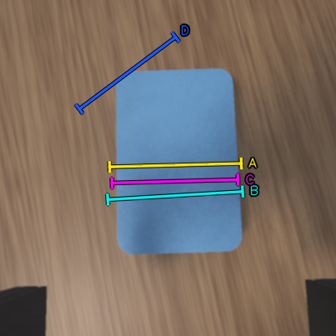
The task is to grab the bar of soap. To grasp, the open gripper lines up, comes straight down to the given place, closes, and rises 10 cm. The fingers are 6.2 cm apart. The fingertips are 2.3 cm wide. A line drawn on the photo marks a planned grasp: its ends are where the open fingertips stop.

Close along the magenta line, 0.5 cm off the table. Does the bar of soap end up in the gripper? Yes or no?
Yes
